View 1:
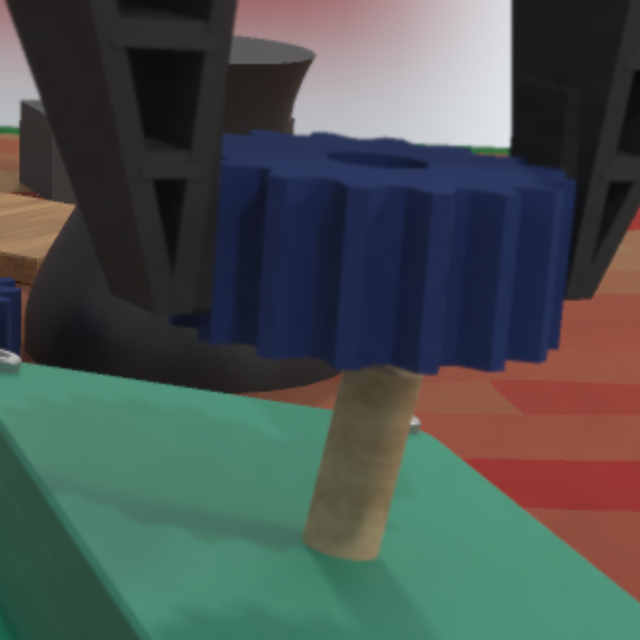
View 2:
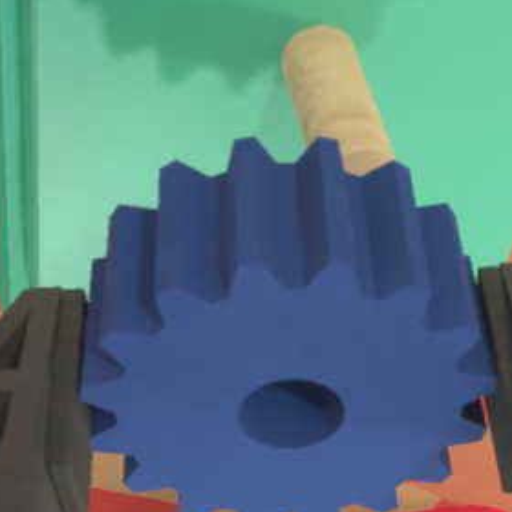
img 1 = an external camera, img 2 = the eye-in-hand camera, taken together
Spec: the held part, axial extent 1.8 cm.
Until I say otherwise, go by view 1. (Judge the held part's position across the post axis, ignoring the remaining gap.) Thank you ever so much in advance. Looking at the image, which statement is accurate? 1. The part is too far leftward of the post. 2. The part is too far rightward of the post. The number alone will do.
1
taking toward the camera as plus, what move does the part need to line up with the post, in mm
-13.2 mm
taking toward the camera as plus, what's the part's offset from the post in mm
+13.2 mm
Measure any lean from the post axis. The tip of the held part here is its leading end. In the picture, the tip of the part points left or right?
right
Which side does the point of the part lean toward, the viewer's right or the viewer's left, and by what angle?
The viewer's right, 9°
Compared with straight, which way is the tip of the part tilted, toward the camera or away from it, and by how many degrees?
Away from the camera, 2°
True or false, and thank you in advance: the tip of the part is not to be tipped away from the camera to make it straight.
True
